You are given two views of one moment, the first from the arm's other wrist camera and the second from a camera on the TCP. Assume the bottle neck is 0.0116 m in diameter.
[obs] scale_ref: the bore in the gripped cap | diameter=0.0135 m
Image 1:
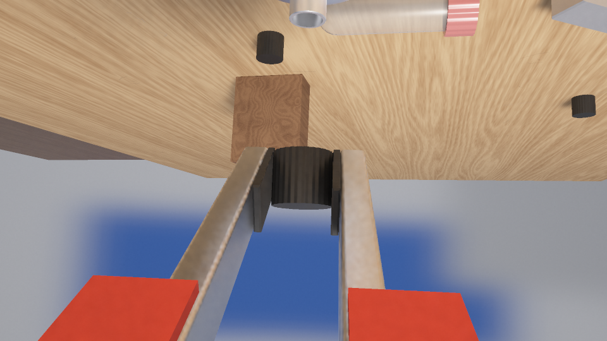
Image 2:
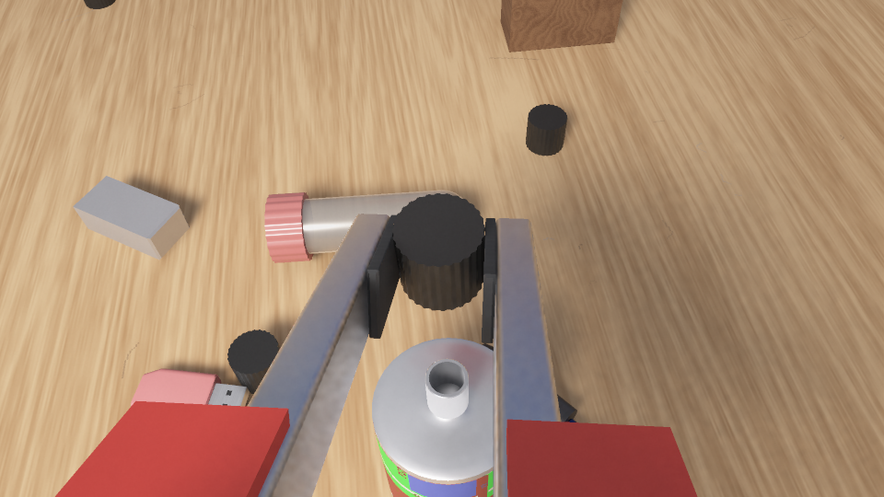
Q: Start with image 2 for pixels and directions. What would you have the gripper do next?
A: Swing the gripped cap's tail end 2° away from the camera, pivoting on its leading end. Shift the gripped cap 3.5 mm towards the camera. Then push it straight on.

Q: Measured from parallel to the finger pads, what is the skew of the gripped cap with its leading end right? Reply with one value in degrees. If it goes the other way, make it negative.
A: 1
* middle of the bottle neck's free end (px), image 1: [307, 20]
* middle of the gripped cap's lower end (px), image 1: [303, 153]
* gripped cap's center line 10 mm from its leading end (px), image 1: [302, 185]
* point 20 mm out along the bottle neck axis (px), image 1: [304, 82]
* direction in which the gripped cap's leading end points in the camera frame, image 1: [0.03, -0.98, 0.18]
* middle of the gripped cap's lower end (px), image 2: [442, 274]
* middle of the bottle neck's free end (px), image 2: [446, 377]
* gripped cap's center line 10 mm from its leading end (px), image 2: [440, 247]
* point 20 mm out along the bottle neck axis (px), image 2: [444, 339]
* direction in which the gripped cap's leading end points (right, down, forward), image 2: [0.04, 0.58, 0.81]
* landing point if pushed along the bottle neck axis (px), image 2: [446, 365]
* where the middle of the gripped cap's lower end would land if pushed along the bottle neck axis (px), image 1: [308, 25]

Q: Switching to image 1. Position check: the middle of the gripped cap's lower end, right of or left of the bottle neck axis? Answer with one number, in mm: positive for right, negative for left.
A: 0.5

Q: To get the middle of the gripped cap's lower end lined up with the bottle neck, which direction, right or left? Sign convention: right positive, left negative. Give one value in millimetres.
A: -0.5
